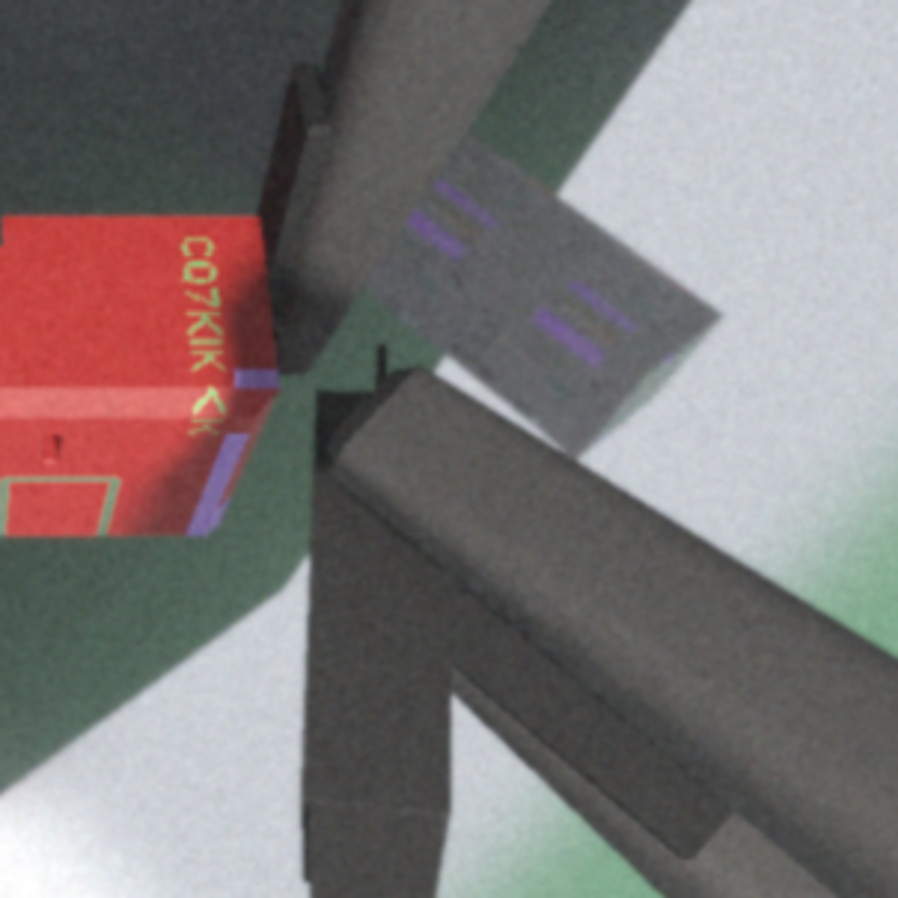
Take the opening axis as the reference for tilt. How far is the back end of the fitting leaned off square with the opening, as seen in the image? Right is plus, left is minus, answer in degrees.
-9°
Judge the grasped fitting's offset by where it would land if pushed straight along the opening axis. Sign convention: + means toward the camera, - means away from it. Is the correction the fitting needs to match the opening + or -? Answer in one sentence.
The correction is -.
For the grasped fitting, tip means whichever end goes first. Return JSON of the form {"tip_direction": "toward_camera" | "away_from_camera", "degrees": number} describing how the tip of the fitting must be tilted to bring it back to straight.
{"tip_direction": "toward_camera", "degrees": 12}
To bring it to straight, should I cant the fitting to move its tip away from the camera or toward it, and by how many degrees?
Tip toward the camera, 12°
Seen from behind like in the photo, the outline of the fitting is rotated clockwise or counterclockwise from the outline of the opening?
counterclockwise
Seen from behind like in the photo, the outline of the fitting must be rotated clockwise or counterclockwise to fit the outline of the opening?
clockwise
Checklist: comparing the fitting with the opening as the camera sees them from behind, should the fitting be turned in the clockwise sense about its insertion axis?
Yes
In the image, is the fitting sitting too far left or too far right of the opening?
Right
